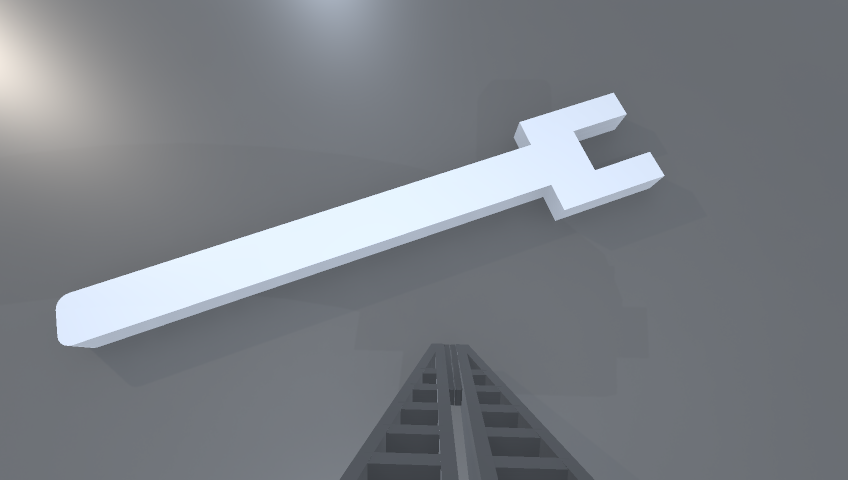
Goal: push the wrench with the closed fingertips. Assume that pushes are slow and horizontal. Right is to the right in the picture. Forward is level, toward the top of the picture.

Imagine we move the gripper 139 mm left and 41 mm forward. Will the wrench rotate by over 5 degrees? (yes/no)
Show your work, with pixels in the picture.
The push goes from (449, 351) to (112, 249).
In the picture, it goes mostly left.
The center of mass is at (399, 216).
The push's line passes below the center of mass.
Pushing left, below the center of mass, turns it clockwise.
Answer: yes
